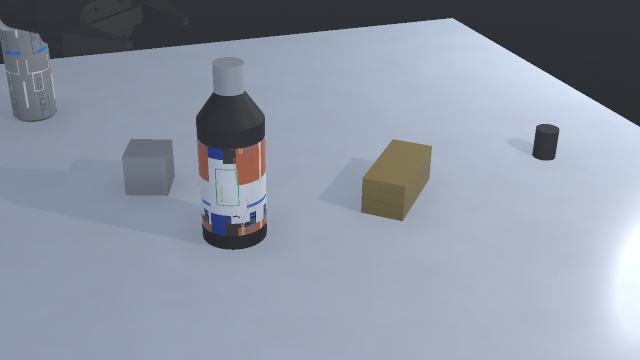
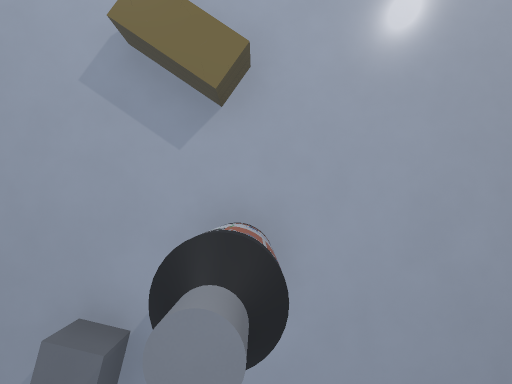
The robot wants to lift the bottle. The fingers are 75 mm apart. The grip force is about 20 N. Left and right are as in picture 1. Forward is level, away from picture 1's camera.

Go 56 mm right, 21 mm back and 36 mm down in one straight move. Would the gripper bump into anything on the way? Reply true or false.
false
